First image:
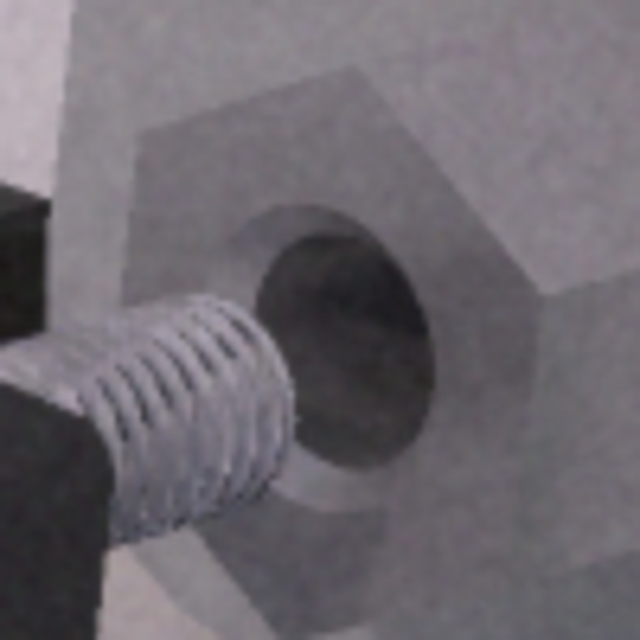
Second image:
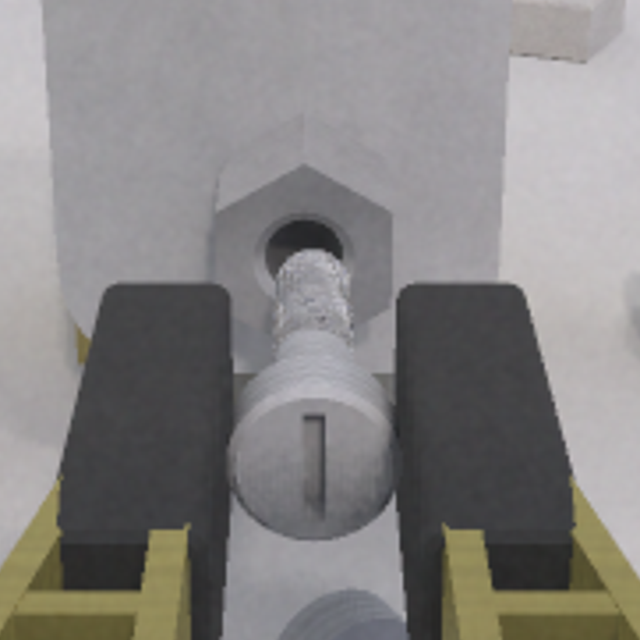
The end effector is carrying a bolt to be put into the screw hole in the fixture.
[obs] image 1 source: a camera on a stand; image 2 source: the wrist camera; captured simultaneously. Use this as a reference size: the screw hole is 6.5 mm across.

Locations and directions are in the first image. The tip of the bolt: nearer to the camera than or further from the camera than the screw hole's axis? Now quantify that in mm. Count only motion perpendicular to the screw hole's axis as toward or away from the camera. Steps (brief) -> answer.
The first image: leading end at (217,401), screw hole at (318,358)
The second image: leading end at (312,283), screw hole at (304,261)
Let g be the gap along the axis, d the offset away from the first image's camera, and s the offset downward in the first image
s ≈ 0.4 mm
In the first image it looks 2.8 mm out along the axis: 0.69 g + 0.73 d = 2.8
In the second image it looks 0.7 mm across the axis (right is positive): -0.86 d + 0.51 s = 0.7
Solving: g = 4.7 mm, d = -0.6 mm
Final answer: 0.6 mm nearer
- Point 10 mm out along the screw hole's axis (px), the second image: (304,309)
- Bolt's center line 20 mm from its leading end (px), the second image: (313,392)
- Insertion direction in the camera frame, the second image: [0.00, -0.44, 0.90]
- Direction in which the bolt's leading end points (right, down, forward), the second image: [0.00, -0.44, 0.90]
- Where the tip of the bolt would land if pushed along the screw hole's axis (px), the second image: (312,261)
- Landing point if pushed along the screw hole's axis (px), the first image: (337,367)
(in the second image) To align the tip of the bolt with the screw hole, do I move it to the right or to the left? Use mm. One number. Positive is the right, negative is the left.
-0.7
